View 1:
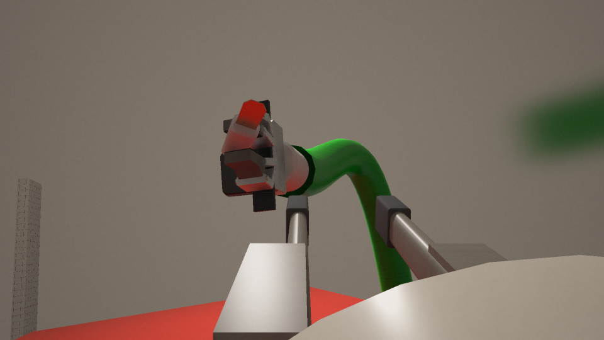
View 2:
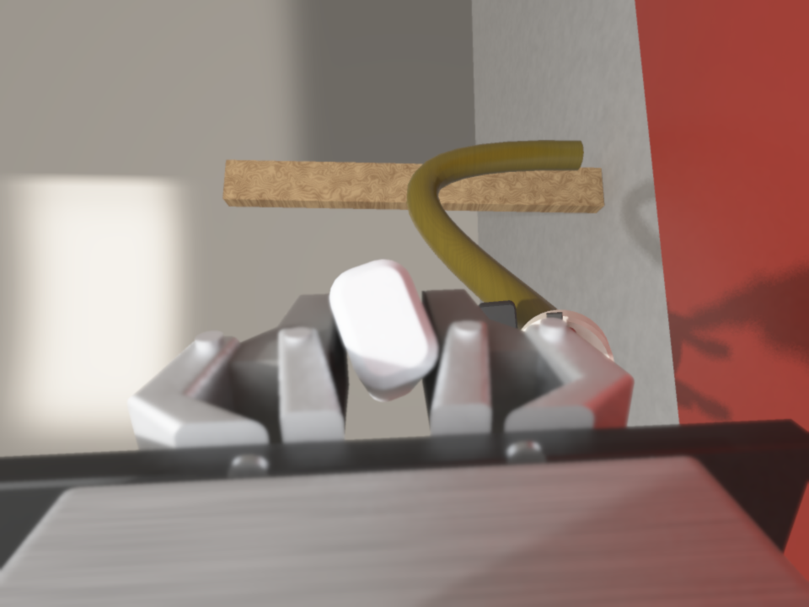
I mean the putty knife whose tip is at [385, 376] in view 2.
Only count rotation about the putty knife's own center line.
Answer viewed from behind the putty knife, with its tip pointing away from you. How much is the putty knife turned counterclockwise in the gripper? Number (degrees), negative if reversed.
18
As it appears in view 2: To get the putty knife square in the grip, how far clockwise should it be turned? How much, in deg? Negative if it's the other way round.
18
